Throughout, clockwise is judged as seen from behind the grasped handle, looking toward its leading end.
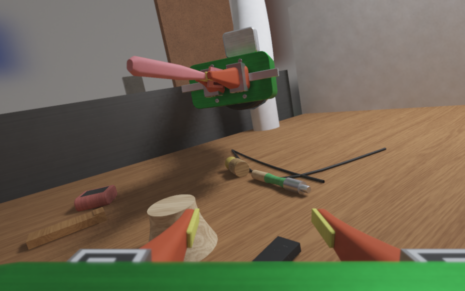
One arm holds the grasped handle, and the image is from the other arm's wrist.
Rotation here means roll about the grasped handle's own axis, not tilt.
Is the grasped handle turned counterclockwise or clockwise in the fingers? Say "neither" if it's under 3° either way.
Counterclockwise
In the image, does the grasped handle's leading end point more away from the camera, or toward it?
Toward
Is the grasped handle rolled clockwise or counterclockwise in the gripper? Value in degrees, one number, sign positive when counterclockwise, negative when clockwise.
15.9
